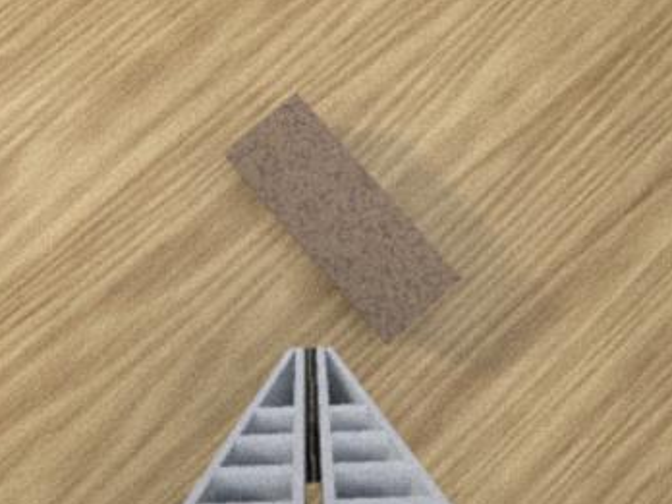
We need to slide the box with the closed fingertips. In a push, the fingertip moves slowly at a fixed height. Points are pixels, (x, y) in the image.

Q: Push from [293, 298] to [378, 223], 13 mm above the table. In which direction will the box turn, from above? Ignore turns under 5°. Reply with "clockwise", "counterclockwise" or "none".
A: counterclockwise
